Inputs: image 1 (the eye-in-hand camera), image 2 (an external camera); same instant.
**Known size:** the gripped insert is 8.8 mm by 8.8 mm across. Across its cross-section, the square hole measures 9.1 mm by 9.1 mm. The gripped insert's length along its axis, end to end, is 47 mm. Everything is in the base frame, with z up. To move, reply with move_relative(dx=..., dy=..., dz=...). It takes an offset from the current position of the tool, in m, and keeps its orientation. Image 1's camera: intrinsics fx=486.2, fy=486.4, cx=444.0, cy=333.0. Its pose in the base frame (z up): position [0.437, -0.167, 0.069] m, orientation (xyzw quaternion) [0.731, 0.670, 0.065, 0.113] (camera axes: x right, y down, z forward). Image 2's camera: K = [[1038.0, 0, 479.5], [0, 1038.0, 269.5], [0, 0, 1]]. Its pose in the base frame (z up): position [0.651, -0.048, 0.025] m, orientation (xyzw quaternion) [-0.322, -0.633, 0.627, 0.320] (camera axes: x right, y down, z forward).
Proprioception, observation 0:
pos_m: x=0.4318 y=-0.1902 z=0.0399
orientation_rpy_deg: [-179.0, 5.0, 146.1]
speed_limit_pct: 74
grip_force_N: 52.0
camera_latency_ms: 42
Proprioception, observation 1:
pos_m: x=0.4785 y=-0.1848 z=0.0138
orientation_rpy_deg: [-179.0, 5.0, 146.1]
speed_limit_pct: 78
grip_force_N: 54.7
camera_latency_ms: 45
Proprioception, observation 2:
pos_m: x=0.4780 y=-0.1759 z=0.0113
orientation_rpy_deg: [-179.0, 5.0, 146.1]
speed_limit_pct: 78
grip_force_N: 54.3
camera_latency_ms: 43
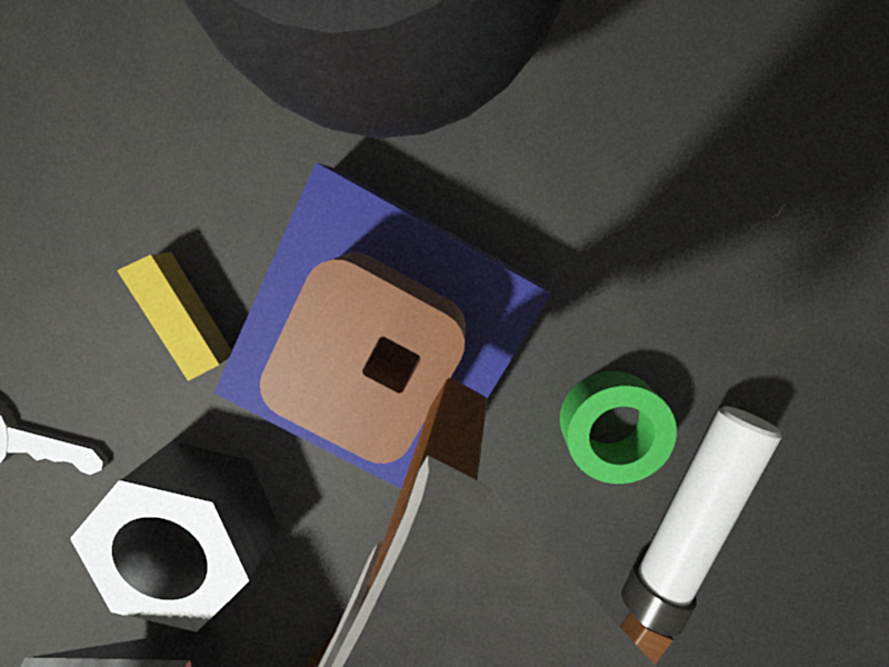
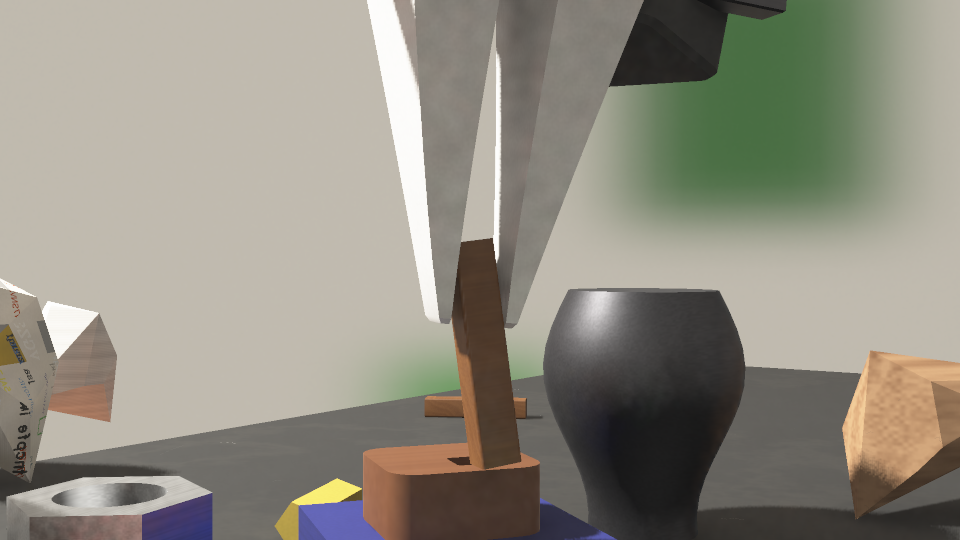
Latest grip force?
54.3 N
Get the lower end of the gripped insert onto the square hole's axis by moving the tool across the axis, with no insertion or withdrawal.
move_relative(dx=-0.0081, dy=-0.0123, dz=0.0000)
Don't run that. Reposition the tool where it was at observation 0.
move_relative(dx=-0.0462, dy=-0.0143, dz=0.0286)
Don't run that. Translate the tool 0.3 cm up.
move_relative(dx=0.0000, dy=0.0000, dz=0.0030)
